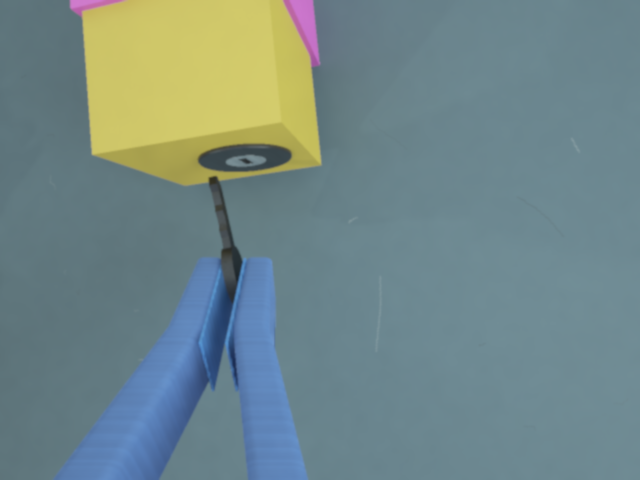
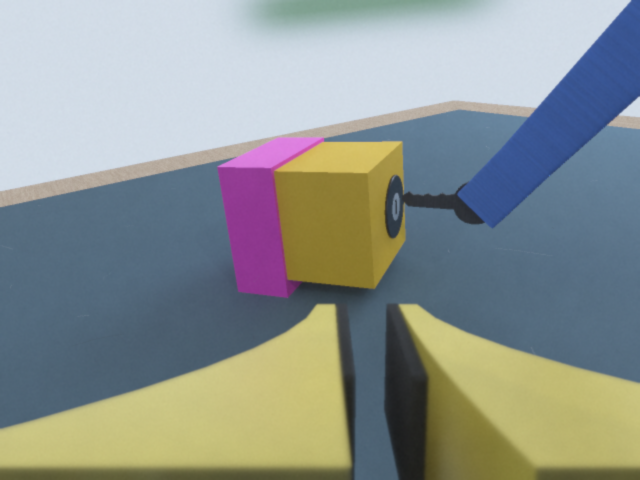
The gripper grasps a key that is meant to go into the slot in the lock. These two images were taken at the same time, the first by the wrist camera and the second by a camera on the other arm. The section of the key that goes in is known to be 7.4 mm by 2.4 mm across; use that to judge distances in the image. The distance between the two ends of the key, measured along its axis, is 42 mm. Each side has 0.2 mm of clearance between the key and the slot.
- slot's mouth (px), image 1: (246, 161)
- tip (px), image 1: (213, 177)
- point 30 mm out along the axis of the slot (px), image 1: (254, 250)
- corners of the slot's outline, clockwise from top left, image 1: (237, 159), (245, 157), (254, 163), (246, 164)
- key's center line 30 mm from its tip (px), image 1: (233, 268)
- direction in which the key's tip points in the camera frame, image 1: [-0.23, -0.97, 0.02]
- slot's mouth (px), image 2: (396, 206)
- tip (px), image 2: (402, 197)
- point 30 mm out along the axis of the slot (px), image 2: (458, 209)
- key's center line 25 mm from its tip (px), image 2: (457, 201)
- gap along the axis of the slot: 5.6 mm
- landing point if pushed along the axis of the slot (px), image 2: (390, 197)
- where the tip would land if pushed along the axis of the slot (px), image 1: (211, 159)
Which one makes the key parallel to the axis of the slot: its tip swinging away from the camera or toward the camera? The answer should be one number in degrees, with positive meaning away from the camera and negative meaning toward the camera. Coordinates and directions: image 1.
1
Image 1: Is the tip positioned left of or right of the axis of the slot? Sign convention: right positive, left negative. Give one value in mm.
-11.1
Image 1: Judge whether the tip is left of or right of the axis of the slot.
left
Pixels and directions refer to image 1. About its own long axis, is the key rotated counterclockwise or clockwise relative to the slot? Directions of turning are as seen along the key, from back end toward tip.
clockwise
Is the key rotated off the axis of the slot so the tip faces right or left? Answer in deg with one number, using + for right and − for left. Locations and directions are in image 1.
-8
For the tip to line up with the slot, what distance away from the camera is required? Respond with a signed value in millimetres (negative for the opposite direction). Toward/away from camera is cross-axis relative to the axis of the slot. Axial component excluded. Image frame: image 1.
4.0
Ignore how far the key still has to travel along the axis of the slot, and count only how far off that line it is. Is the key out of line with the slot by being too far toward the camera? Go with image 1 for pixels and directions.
Yes
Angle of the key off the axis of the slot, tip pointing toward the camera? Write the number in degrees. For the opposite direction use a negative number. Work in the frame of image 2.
7
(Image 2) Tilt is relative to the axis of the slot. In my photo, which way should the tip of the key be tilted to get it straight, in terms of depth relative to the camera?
Away from the camera
